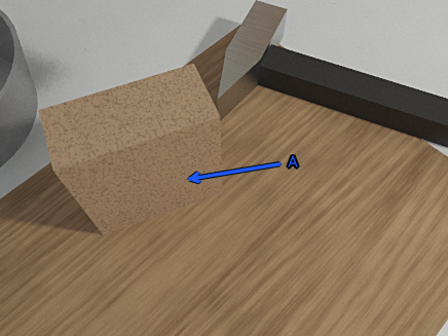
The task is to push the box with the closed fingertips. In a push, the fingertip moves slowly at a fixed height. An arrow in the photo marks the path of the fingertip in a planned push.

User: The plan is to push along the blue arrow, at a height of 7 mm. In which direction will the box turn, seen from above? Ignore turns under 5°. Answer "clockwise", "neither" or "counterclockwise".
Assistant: neither
